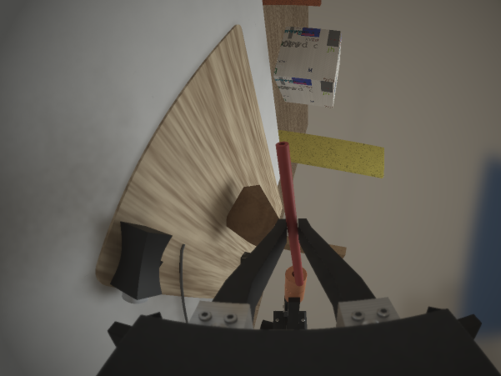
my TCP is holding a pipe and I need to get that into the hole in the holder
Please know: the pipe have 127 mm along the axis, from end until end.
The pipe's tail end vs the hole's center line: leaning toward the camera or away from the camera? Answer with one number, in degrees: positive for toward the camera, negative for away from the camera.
-0.8

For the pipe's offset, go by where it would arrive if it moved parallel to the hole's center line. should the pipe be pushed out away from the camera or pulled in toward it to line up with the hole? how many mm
pushed out away from the camera, 11.6 mm

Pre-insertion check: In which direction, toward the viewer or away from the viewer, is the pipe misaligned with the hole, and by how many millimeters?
Toward the viewer, 11.6 mm

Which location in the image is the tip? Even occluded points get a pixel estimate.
(299, 282)

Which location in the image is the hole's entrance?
(296, 273)

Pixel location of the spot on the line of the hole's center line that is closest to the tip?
(296, 271)

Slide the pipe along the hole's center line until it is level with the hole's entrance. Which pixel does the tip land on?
(299, 284)

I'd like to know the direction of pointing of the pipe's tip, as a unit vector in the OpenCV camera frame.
[0.09, 0.83, 0.54]

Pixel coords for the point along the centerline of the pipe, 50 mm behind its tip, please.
(294, 244)

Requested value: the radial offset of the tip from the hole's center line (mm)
12.2 mm
